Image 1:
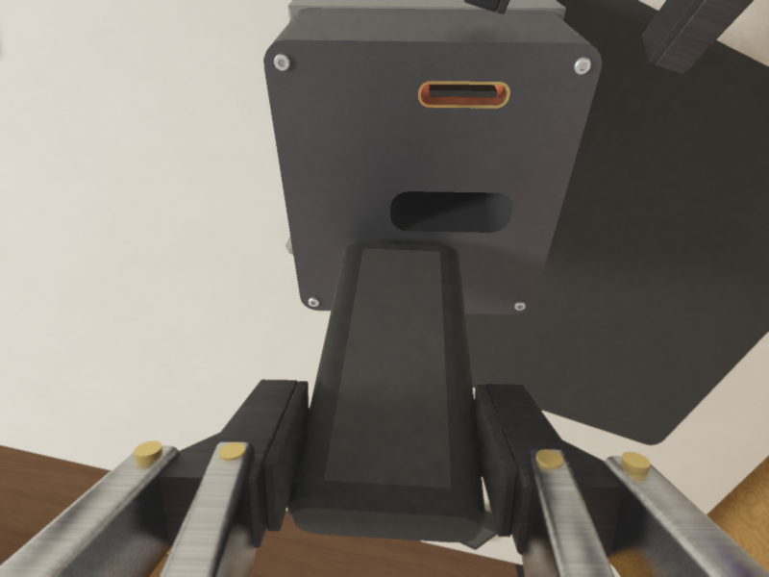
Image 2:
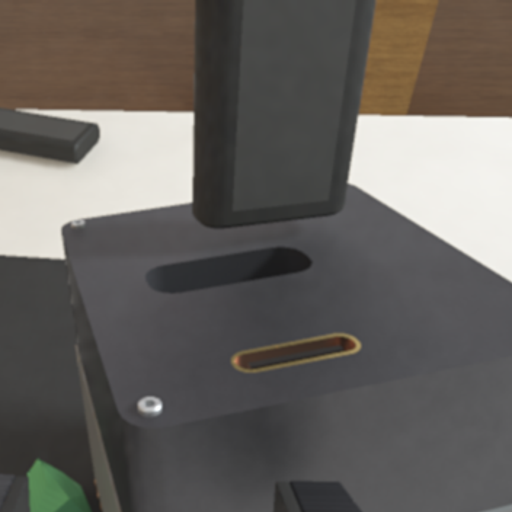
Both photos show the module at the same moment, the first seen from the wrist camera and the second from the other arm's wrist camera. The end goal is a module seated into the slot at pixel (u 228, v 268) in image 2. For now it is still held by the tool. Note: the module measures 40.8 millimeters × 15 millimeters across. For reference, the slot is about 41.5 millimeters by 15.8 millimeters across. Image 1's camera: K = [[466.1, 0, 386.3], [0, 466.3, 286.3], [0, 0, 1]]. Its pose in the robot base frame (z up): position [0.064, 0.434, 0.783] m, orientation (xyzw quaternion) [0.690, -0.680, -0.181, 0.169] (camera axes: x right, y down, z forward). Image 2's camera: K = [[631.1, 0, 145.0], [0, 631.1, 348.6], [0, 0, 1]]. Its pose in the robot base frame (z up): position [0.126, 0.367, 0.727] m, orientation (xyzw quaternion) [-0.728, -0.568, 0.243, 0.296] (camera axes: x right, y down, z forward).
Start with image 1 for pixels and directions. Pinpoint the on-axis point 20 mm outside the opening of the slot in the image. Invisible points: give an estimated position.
(456, 247)

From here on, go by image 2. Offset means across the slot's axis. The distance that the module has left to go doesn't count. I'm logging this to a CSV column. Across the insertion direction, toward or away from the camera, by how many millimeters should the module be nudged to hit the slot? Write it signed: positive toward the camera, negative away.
21

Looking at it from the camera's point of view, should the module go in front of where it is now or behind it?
front

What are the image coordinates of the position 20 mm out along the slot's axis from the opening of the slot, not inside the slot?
(229, 189)

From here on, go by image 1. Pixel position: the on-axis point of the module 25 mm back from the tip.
(398, 306)

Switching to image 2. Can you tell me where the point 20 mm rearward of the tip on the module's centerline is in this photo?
(274, 137)

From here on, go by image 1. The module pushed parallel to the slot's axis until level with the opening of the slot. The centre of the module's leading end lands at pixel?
(401, 249)

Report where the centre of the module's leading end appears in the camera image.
(401, 259)

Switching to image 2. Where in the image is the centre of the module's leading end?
(268, 213)

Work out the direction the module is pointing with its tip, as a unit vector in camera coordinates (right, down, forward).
[0.03, 0.83, 0.55]

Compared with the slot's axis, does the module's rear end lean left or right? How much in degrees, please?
2.2° right

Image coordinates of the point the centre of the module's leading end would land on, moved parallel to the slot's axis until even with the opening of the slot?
(267, 234)

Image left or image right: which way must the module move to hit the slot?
Image left

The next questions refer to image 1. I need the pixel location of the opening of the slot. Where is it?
(450, 212)

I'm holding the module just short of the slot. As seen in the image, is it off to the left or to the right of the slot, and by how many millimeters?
To the left, 18 mm

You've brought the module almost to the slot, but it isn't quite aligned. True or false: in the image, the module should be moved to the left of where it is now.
False

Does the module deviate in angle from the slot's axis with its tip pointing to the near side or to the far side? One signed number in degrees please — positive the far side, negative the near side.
0.9
